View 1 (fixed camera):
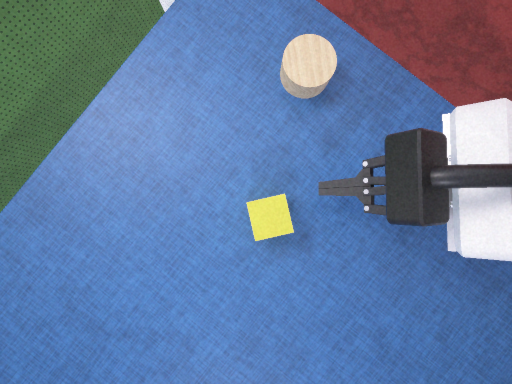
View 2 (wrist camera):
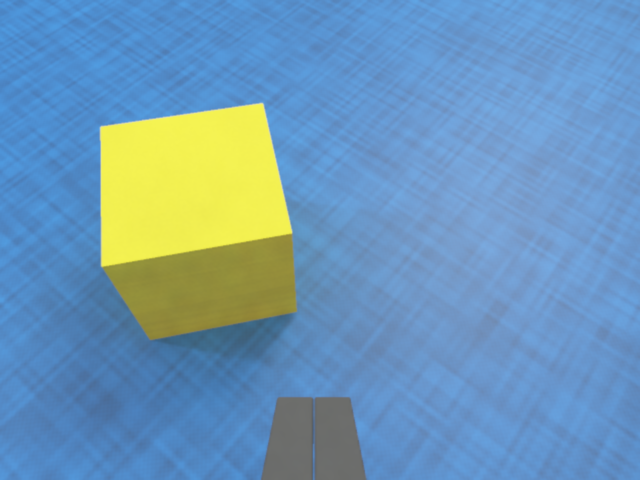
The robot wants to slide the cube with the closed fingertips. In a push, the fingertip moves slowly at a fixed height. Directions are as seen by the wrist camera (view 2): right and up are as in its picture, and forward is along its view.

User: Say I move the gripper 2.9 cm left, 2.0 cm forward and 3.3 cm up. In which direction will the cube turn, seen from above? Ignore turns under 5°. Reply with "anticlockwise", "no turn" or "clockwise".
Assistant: clockwise

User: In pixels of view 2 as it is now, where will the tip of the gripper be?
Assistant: (183, 243)

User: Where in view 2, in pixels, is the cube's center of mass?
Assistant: (204, 225)

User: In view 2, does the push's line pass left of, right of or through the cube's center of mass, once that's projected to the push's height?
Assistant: Left of it

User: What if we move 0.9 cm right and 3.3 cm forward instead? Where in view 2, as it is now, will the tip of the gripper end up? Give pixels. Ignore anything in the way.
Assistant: (349, 375)

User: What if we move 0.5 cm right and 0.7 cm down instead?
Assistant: (338, 456)

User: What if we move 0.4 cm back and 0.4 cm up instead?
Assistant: (313, 404)
